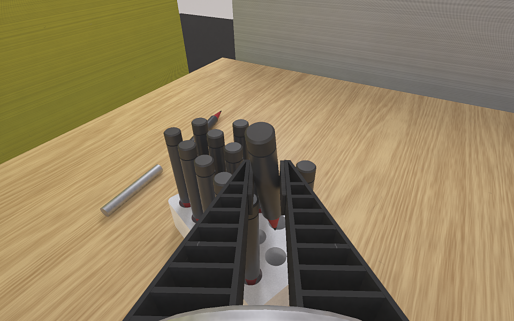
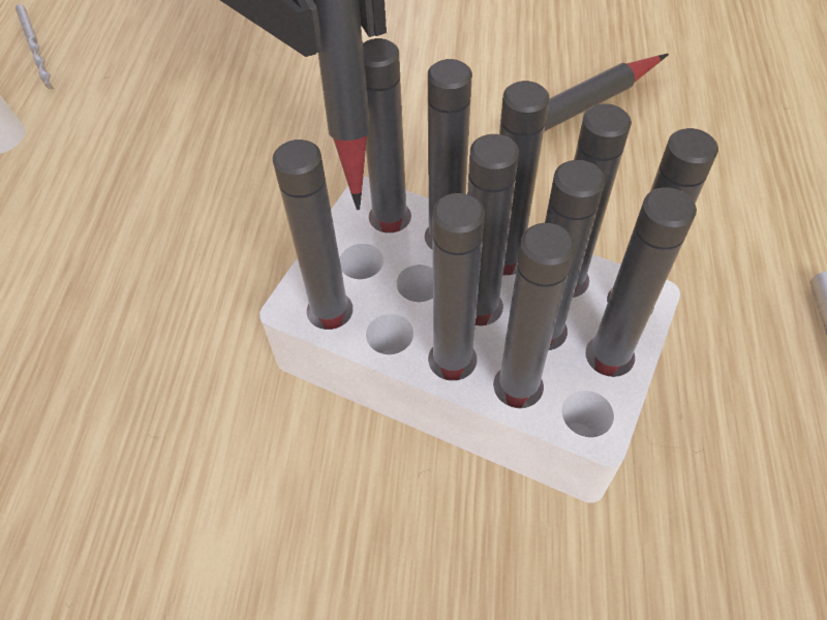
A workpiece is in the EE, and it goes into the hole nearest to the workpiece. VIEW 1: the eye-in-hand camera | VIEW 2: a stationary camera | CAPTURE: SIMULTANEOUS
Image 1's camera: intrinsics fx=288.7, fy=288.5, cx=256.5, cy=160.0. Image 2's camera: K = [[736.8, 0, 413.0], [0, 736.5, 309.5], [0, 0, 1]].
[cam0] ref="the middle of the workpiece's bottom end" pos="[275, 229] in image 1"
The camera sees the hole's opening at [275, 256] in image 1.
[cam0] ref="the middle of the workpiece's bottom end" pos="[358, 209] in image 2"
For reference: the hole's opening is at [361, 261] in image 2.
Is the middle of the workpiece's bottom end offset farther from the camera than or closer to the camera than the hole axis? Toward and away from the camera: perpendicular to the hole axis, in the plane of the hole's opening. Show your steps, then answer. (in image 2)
Image 2: leading end at [358, 209], hole at [361, 261]
Image 1: leading end at [275, 229], hole at [275, 256]
Let g be the gap along the axis, d the offset away from image 2's camera, and s the offset to the right in image 2
s ≈ 1.4 mm
In image 2 it looks 17.3 mm out along the axis: 0.61 g + 0.79 d = 17.3
In image 1 it looks 17.7 mm out along the axis: 0.56 g - 0.81 d + 0.18 s = 17.7
Solving: g = 29.7 mm, d = -1.0 mm
Answer: closer

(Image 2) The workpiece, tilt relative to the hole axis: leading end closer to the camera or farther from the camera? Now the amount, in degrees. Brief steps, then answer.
Leading end at [358, 209]
50 mm back along its center line: [341, 63]
If it were straight, that would be at [342, 89]
The difference has a component of 32.2 px farther from the camera
At about 2.32 px/mm, that's 32.2 / 2.32 = 13.9 mm
Its upper end leans asin(13.9 / 50) = 16° that way, so its leading end points closer to the camera
Answer: 16° closer
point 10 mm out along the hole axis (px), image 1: [275, 248]
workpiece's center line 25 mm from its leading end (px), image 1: [272, 213]
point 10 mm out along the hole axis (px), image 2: [358, 244]
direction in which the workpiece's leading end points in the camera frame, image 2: [0.05, 0.76, 0.65]
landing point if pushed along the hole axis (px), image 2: [365, 262]
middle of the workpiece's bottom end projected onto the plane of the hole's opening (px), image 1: [274, 254]
